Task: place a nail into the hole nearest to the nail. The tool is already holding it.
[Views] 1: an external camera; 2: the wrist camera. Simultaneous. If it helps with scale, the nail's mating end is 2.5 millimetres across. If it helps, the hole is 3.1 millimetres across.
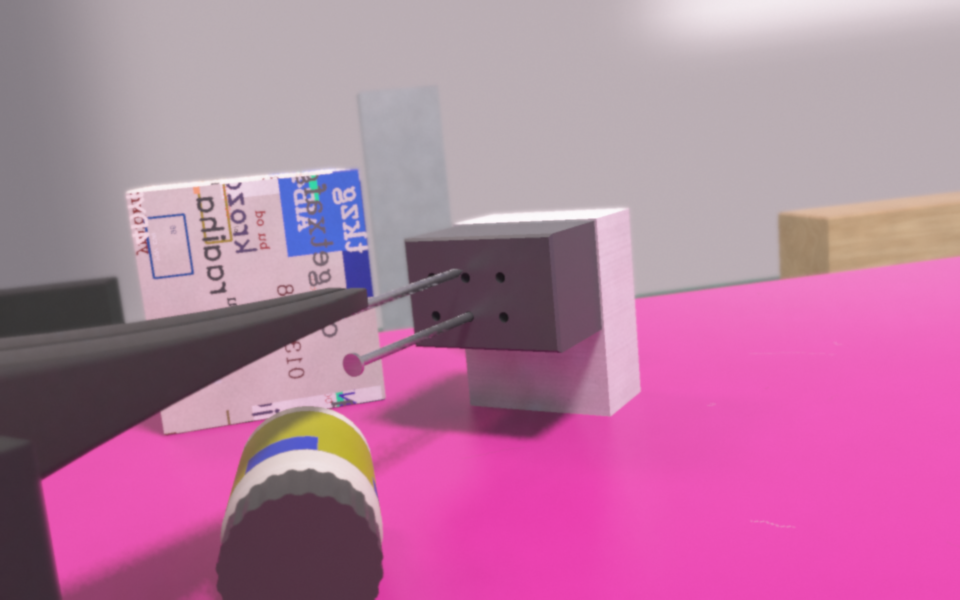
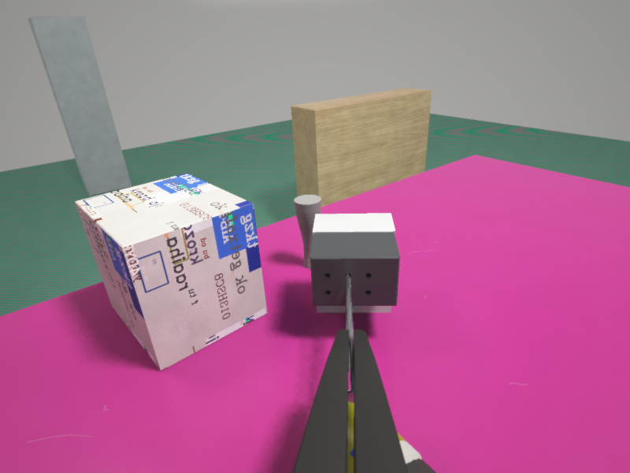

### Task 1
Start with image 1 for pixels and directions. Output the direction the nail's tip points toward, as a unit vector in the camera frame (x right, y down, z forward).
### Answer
[0.47, -0.20, 0.86]

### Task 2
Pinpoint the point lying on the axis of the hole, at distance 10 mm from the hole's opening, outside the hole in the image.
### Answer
(446,284)

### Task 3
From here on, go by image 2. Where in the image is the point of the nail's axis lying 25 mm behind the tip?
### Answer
(349,301)

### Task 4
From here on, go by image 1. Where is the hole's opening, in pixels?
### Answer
(465,277)

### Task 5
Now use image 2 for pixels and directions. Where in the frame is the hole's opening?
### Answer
(347,275)

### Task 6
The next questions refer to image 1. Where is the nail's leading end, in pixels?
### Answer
(462,270)

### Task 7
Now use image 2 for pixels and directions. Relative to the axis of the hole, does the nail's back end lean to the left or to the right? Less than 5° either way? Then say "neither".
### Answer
neither

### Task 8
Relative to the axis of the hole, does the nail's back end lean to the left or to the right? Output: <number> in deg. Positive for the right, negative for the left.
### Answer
1

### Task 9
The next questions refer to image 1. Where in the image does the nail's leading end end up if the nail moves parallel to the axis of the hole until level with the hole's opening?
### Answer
(464,270)

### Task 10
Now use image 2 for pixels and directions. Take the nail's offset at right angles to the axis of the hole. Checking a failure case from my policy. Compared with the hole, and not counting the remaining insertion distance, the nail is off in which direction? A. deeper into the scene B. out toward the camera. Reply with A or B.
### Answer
B

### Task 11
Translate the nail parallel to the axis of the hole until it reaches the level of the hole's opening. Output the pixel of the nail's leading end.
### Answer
(347,272)

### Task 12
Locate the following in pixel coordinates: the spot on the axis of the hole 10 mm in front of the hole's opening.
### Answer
(347,286)

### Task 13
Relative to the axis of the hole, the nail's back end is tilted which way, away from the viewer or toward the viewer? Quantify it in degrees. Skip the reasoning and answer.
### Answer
away, 1°

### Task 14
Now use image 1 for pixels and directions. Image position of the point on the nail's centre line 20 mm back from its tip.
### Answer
(424,284)

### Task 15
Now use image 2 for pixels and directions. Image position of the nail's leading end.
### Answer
(347,273)

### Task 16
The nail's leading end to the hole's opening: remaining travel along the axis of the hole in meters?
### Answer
0.001 m

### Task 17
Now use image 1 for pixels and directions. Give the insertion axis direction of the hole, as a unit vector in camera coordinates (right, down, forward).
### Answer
[0.50, -0.19, 0.85]
